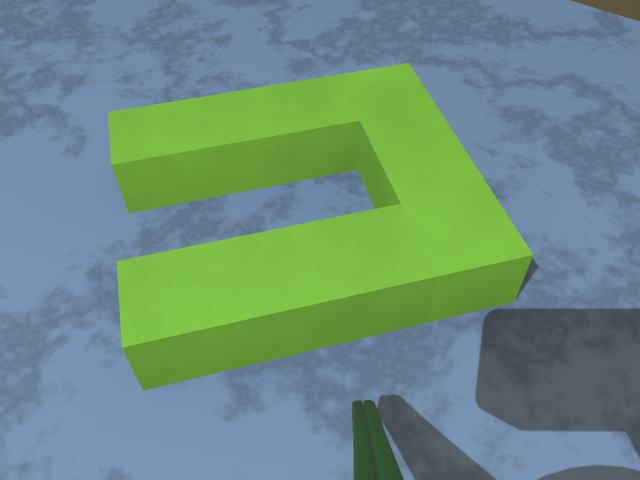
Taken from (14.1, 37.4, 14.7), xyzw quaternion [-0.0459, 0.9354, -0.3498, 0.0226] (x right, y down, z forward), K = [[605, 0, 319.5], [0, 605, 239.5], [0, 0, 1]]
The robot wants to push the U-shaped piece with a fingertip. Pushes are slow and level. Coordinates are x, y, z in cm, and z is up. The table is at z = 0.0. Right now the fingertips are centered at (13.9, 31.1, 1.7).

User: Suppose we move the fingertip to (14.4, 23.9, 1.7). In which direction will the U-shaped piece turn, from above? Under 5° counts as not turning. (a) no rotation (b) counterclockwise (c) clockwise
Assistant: b

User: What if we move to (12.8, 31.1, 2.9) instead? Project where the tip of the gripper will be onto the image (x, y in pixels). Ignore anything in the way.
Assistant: (416, 385)

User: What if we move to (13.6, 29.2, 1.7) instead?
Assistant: (376, 335)

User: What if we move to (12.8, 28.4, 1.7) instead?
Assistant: (408, 311)

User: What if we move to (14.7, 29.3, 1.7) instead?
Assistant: (333, 335)
